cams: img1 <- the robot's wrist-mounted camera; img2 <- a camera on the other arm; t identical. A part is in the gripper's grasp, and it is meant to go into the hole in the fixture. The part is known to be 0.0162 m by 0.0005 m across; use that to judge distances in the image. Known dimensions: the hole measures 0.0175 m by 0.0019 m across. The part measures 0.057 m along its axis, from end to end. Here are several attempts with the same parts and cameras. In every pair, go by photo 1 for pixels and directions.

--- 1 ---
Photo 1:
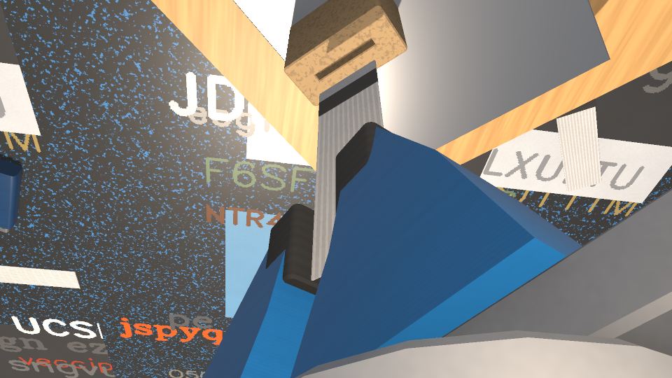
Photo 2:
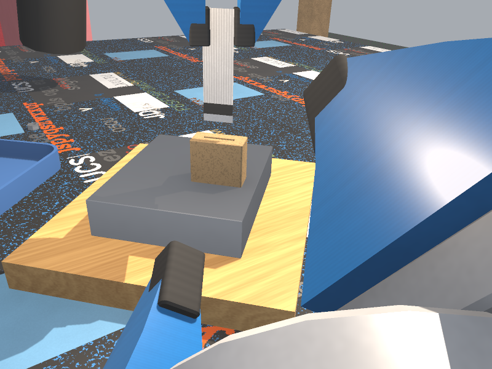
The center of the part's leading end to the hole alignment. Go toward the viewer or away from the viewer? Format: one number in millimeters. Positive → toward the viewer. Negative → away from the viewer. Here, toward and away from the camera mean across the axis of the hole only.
0

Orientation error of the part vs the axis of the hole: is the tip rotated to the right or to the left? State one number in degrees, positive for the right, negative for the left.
0
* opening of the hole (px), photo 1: (344, 60)

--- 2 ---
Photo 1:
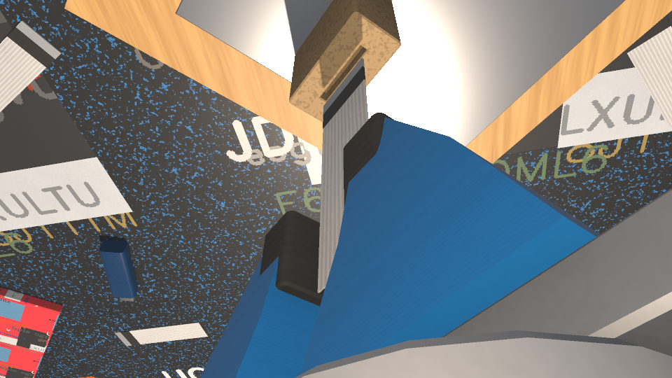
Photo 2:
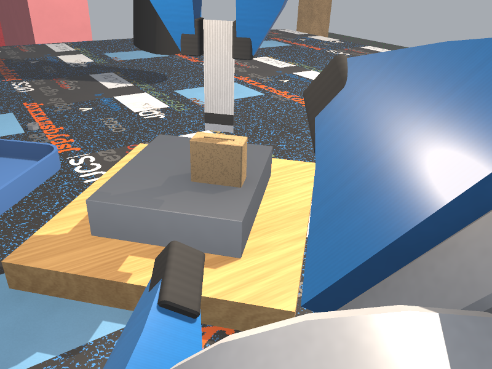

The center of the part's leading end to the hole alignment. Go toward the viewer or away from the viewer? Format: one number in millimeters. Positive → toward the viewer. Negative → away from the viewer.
0

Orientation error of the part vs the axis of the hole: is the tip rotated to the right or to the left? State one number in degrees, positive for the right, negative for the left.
0
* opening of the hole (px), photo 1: (342, 74)
